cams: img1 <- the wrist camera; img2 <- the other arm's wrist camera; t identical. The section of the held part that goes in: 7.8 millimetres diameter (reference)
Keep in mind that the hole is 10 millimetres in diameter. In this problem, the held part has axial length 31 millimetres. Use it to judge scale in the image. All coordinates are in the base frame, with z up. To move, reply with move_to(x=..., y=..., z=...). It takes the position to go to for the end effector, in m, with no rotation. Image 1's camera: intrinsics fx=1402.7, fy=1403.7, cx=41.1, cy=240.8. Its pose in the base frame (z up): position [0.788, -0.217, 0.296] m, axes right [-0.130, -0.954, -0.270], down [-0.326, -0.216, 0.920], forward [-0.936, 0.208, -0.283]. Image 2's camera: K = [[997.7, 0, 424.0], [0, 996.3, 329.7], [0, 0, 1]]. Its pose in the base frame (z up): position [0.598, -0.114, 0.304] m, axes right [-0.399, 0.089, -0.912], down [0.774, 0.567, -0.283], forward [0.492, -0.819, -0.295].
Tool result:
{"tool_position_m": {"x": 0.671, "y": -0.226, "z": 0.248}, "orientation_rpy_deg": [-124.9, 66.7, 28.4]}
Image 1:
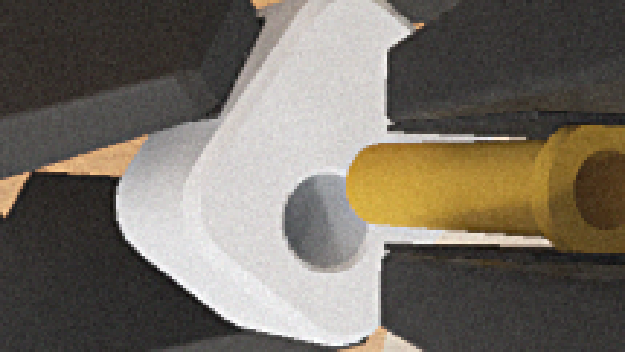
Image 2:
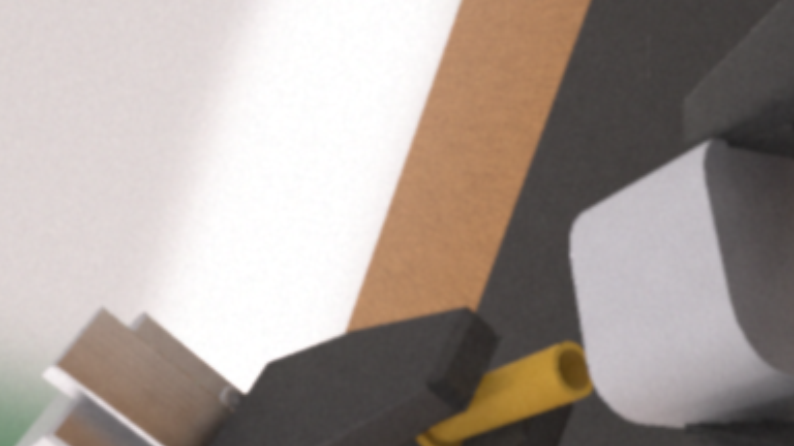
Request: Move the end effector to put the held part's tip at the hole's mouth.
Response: move_to(x=0.658, y=-0.222, z=0.248)
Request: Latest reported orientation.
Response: [-124.9, 66.7, 28.4]
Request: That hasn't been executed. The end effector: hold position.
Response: move_to(x=0.671, y=-0.226, z=0.248)
